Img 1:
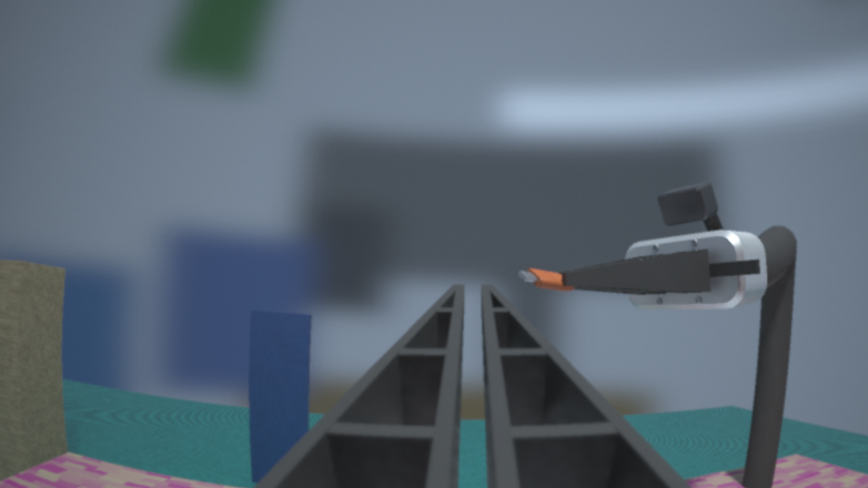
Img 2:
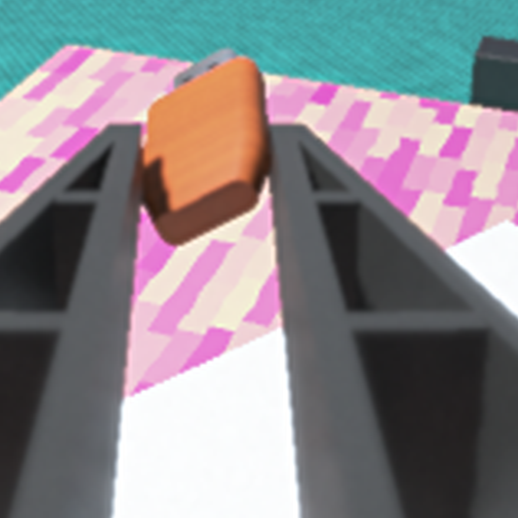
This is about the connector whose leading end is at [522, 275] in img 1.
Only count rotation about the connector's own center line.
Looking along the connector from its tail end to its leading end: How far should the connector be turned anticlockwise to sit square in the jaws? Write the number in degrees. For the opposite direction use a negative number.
-31
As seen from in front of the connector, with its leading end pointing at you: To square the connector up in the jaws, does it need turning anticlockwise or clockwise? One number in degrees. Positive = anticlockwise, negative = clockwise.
31
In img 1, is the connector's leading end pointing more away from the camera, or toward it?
toward
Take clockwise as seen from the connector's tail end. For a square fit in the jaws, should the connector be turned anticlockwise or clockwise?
clockwise
